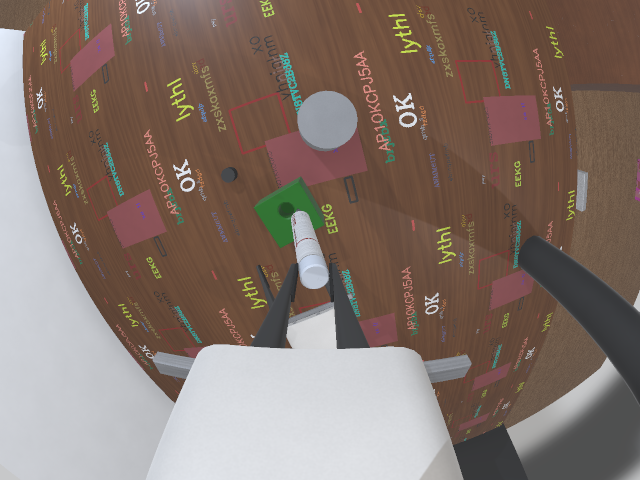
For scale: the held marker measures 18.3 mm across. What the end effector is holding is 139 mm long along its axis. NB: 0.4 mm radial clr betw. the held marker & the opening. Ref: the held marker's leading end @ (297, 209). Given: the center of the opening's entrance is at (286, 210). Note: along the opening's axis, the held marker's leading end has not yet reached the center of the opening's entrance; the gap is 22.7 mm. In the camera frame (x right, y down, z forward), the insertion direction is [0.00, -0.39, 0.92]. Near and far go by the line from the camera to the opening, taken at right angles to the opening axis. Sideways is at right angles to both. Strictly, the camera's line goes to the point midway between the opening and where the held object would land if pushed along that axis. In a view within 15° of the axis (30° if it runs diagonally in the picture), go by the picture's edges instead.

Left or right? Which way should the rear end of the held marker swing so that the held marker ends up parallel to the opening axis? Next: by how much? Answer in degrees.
9° left

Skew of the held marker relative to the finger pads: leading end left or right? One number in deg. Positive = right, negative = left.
-9

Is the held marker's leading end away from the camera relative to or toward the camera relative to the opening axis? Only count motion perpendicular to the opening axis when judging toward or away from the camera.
toward

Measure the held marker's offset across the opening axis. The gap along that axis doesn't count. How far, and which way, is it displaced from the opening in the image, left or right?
12.0 mm right

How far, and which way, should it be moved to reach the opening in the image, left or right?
12.0 mm left

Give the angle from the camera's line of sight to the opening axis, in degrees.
18

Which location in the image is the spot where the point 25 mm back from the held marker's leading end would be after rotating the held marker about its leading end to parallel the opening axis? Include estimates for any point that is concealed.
(295, 216)

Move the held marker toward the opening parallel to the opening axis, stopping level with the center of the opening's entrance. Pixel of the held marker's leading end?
(299, 203)
